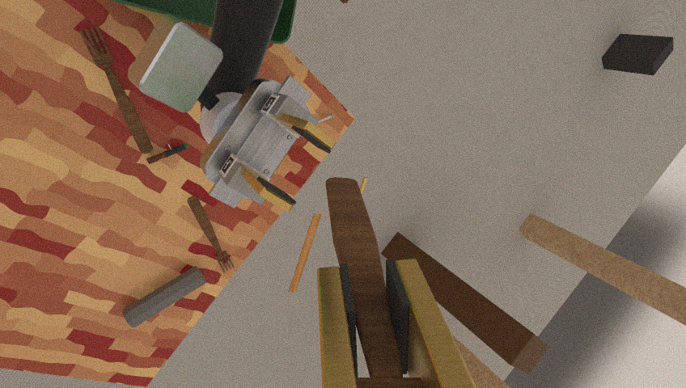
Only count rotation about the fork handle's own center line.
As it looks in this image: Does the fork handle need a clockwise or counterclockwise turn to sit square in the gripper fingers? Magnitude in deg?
9° counterclockwise
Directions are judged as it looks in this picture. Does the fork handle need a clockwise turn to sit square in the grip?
No
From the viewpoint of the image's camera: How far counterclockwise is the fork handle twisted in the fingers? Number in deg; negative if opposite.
-9
